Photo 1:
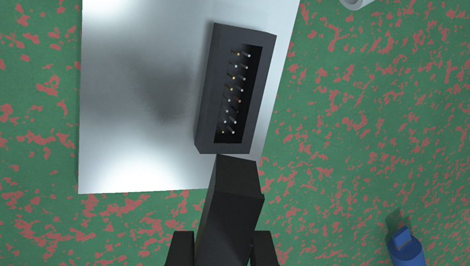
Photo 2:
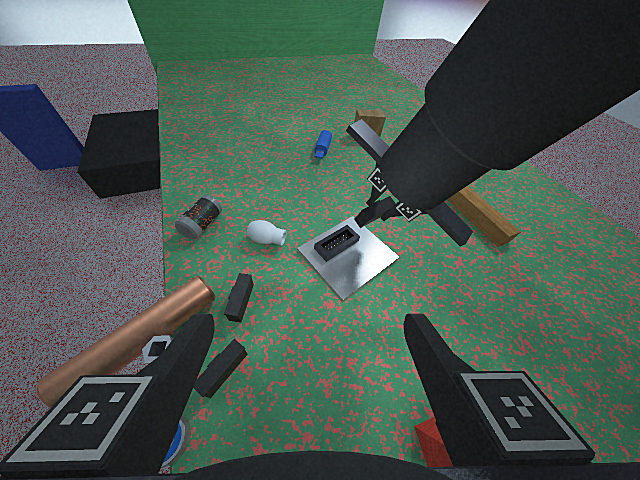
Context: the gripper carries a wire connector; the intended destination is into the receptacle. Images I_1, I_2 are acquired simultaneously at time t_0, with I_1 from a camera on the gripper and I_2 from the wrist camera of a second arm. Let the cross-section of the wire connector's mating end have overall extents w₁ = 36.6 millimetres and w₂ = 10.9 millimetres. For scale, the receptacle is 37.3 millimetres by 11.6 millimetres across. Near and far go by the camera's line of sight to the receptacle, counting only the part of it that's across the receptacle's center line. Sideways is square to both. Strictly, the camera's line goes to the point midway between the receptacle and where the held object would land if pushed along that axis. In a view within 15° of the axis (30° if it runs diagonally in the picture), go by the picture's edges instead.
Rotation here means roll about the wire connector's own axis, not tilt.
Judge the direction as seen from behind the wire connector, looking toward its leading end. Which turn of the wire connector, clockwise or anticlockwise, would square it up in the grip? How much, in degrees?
12° anticlockwise
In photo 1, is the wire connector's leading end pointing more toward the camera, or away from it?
Away
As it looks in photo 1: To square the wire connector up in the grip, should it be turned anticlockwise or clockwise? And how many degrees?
12° anticlockwise
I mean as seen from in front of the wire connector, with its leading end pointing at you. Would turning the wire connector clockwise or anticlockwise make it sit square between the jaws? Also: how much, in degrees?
12° clockwise
